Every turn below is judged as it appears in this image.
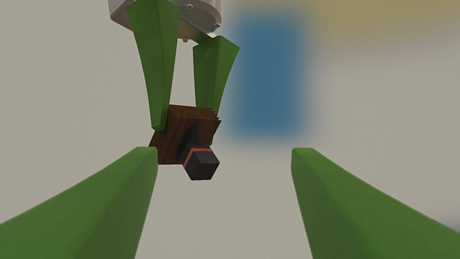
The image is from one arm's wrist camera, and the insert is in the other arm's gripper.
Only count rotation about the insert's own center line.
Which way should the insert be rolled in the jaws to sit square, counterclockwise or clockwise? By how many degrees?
16 degrees clockwise
